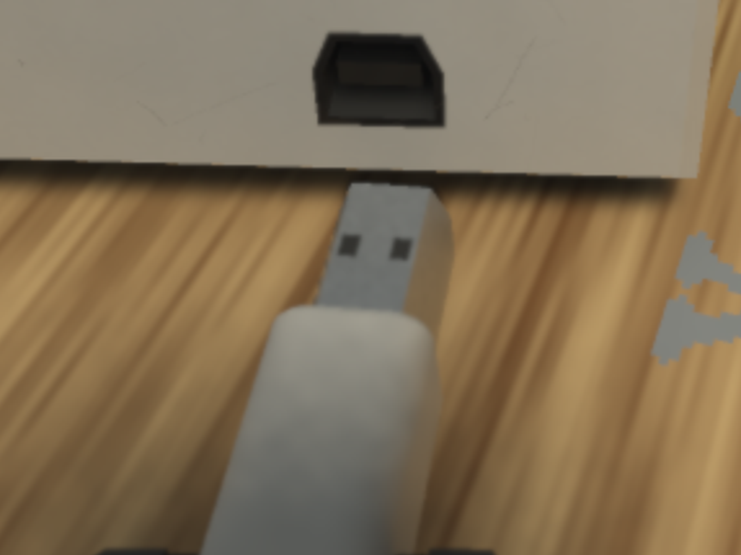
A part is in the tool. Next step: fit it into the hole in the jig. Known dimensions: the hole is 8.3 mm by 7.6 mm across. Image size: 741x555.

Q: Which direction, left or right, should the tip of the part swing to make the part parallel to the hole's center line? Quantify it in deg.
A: Left, 4 degrees
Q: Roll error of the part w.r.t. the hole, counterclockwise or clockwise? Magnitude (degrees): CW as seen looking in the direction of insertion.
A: Counterclockwise, 2 degrees
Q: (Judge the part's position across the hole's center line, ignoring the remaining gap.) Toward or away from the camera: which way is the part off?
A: Away from the camera
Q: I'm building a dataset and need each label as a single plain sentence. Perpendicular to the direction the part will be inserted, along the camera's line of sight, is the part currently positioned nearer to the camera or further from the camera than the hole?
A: It is positioned further from the camera.
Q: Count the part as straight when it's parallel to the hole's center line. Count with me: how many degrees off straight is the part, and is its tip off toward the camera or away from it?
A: 5 degrees, toward the camera.
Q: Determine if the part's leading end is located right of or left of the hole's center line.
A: Right
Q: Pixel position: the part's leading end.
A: (397, 216)
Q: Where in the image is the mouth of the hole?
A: (378, 81)
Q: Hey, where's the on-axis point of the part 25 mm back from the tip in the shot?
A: (315, 544)
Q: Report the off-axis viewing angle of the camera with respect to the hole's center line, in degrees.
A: 41 degrees
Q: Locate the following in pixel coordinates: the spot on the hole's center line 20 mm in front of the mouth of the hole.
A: (341, 279)
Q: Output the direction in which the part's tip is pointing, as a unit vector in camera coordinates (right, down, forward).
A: [0.09, -0.69, 0.72]
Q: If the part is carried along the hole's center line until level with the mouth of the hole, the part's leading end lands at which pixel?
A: (412, 113)
